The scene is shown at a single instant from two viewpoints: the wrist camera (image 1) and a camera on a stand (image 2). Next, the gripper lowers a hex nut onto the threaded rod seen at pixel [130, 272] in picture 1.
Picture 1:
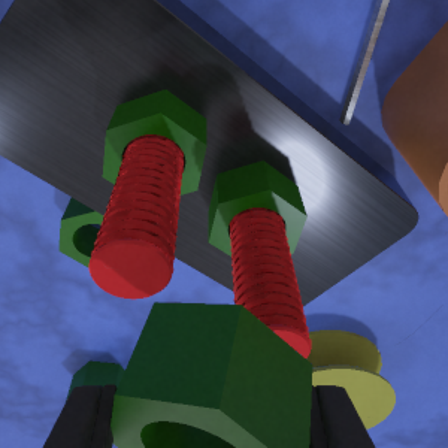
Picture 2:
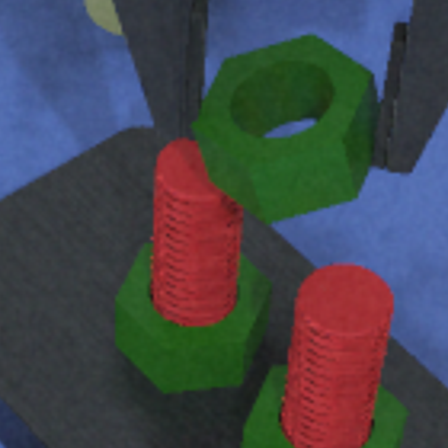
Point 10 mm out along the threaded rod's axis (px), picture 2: x=203, y=123
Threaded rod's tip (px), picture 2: x=201, y=165
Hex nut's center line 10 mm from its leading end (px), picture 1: x=205, y=426
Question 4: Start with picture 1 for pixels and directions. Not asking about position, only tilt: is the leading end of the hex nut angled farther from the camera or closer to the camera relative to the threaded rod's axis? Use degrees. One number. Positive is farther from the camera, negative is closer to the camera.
-3
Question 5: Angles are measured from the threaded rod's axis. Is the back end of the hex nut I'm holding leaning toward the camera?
No.
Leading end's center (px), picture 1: x=222, y=355
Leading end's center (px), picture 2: x=297, y=157
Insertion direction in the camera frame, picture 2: [0.02, 0.57, 0.82]
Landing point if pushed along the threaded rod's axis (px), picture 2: x=292, y=204
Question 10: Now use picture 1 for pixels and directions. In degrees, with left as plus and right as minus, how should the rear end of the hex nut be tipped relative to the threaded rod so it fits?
-15°
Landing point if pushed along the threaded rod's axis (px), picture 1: x=220, y=293
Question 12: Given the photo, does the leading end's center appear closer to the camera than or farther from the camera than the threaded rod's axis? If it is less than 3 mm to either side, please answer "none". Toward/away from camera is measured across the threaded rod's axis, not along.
Farther
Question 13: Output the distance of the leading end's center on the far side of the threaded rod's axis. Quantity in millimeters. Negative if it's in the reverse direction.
+4
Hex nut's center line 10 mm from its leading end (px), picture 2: x=285, y=114
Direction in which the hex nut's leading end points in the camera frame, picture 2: [0.28, 0.57, 0.77]
